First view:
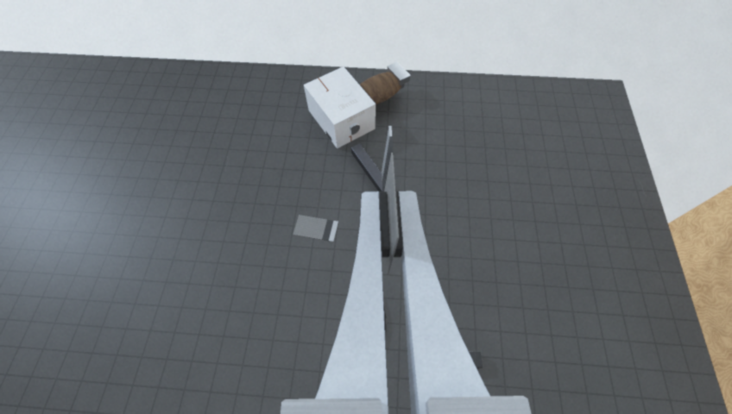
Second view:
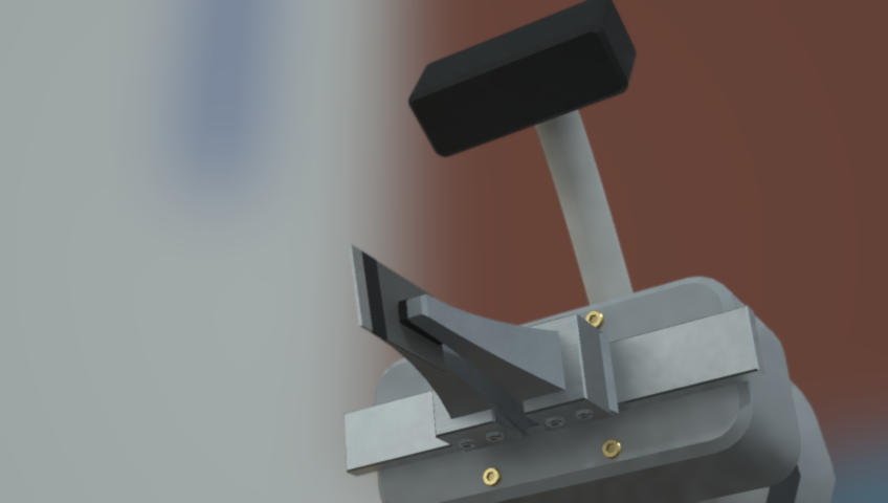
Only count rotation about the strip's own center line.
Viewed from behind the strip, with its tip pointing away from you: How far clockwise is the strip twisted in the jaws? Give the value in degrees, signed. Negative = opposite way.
5
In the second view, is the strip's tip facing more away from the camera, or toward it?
Toward
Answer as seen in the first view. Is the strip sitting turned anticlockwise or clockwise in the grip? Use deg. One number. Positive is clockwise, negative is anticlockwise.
5
